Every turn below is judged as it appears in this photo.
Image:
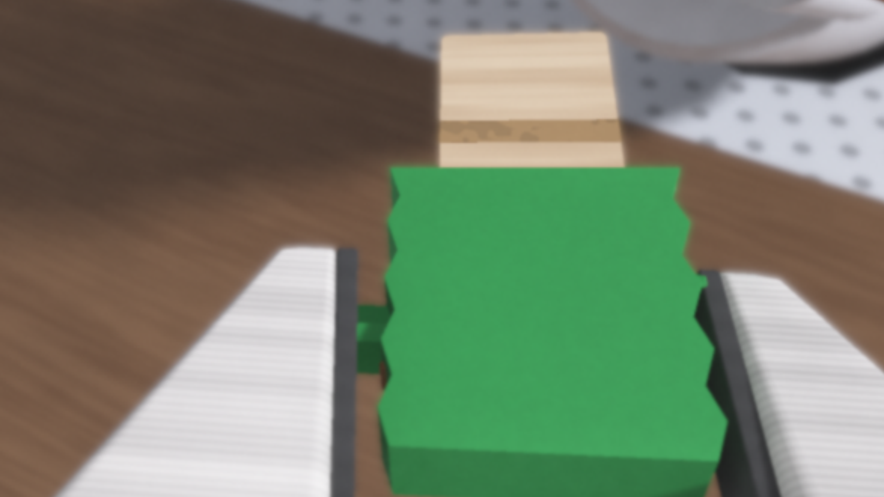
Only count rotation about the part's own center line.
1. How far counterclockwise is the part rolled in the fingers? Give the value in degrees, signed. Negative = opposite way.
+7.5
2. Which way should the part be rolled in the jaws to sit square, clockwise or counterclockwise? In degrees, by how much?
clockwise, 7.5°
